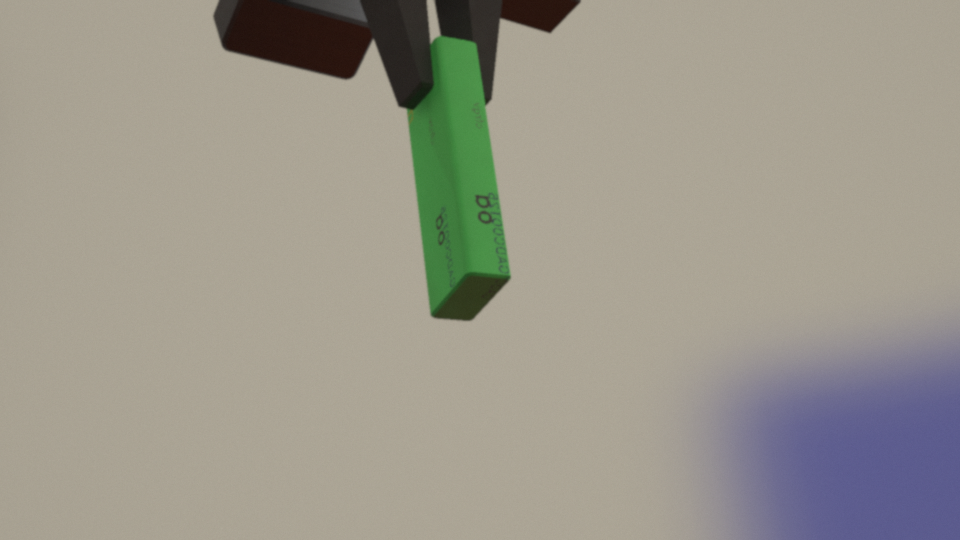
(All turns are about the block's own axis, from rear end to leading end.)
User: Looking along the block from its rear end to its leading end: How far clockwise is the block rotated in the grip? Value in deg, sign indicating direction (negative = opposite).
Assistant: 7.5
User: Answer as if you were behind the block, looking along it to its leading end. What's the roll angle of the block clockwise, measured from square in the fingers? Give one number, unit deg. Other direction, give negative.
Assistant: 7.5
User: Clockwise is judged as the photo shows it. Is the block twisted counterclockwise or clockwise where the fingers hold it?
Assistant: Counterclockwise
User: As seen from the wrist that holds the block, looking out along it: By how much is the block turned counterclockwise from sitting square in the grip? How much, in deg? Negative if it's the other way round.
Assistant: -7.5
